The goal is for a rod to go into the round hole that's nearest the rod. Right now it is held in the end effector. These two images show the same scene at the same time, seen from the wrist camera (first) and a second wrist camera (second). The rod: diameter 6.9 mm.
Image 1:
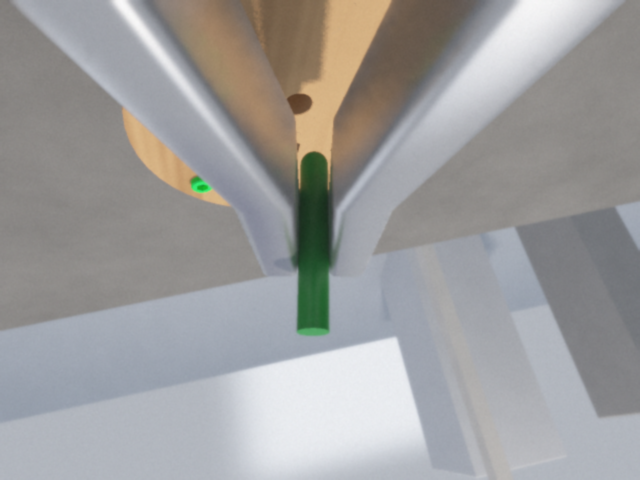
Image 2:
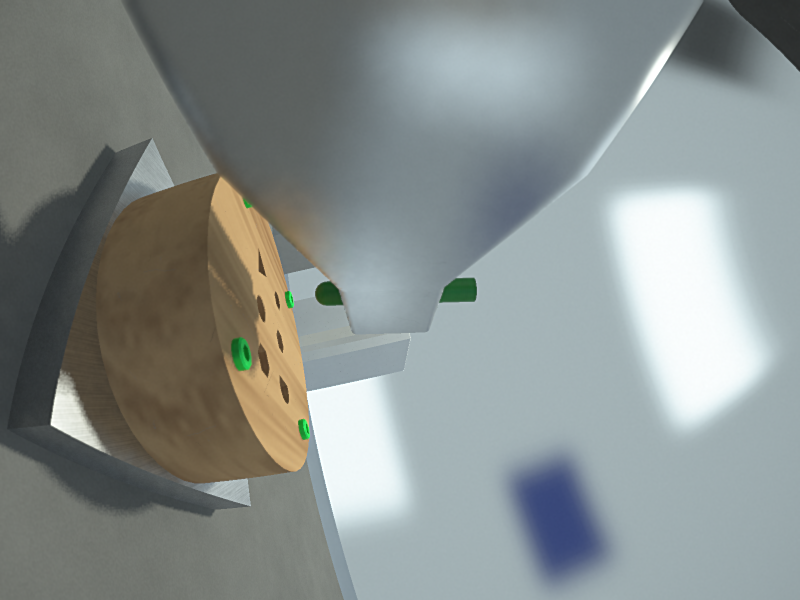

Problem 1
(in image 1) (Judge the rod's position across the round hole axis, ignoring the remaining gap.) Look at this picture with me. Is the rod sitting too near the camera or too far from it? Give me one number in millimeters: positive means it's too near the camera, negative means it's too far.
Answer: -0.9 mm

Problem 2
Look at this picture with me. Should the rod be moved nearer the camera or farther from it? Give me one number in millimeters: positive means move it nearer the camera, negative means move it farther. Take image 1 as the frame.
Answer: +0.9 mm

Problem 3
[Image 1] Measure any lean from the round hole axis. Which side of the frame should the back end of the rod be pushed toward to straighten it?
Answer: Right

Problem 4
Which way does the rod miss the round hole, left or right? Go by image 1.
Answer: right
